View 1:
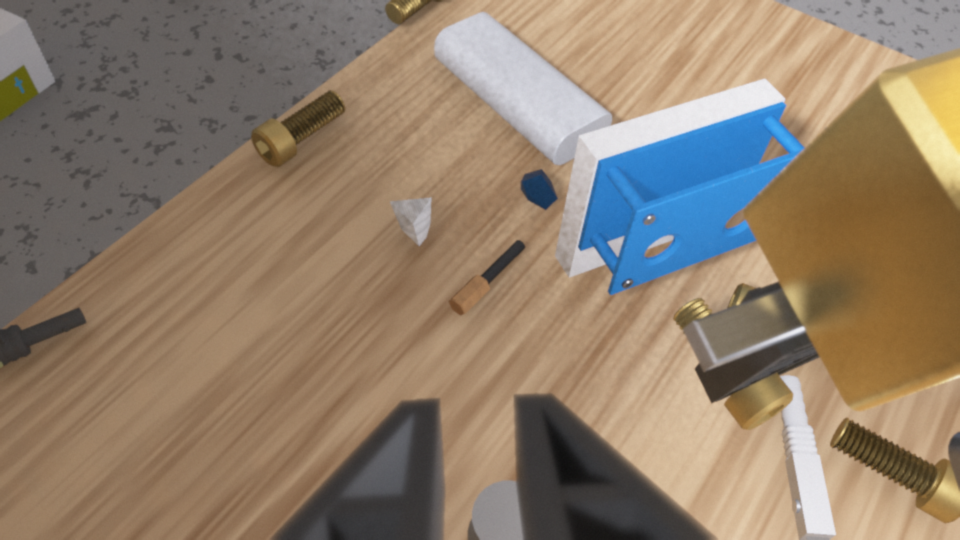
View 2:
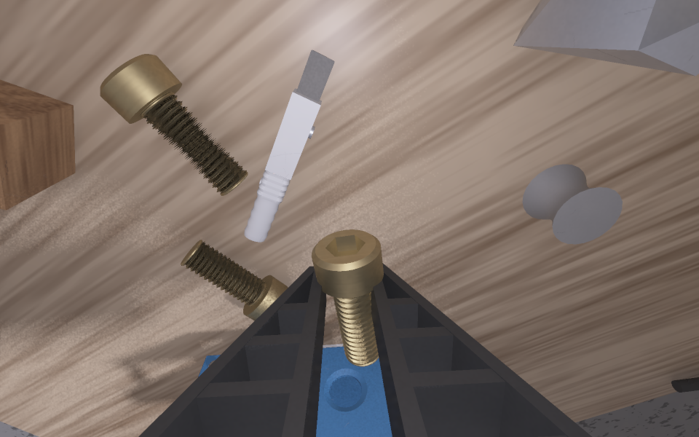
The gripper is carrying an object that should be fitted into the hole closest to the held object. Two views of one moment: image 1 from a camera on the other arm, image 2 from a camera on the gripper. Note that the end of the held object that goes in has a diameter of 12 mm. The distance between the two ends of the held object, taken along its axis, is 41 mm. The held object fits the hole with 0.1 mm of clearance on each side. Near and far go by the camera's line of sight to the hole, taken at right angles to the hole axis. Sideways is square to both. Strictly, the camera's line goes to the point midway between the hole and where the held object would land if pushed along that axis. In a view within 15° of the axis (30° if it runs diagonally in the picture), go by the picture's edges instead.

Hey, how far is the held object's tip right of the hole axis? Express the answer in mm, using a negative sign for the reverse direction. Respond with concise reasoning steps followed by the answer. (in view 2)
Tip at (363, 351), hole at (345, 388)
Gap along the axis ≈ 25.5 mm
Pushed straight in, it lands at (365, 395)
Its miss has a component of 19.4 px right
Scale that way ≈ 2.69 px/mm
Offset = 19.4 / 2.69 = 7.2 mm
Answer: +7.2
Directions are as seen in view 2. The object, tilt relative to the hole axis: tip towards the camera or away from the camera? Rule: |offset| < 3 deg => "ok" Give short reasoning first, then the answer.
If it were straight, the object would be seen about 35° from end-on
It's seen about 39° from end-on
Its back end leans 39 - 35 = 4° away from the camera, so its tip points towards the camera
Answer: towards
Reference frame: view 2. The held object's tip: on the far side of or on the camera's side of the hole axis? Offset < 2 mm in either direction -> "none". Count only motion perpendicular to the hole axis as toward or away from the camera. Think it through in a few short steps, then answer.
View 2: tip at (363, 351), hole at (345, 388)
View 1: tip at (687, 308), hole at (661, 250)
Let g be the gap along the axis, d the offset away from view 2's camera, and s the offset to the right in view 2
s ≈ 7.2 mm
In view 2 it looks 9.8 mm out along the axis: 0.5 g + 0.86 d - 0.05 s = 9.8
In view 1 it looks 20.2 mm out along the axis: 0.9 g + 0.37 d - 0.22 s = 20.2
Solving: g = 25.4 mm, d = -3.0 mm
Answer: camera's side
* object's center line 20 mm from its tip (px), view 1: (725, 357)
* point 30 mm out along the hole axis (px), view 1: (711, 316)
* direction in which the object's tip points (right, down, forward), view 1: [-0.49, -0.75, 0.45]
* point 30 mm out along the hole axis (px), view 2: (339, 336)
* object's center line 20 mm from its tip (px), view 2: (355, 305)
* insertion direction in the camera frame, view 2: [0.06, 0.86, 0.51]
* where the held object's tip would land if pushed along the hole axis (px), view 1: (645, 251)
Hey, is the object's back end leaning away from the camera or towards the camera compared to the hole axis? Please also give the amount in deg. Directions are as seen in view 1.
5 deg away
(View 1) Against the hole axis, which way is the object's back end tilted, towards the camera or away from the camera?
away
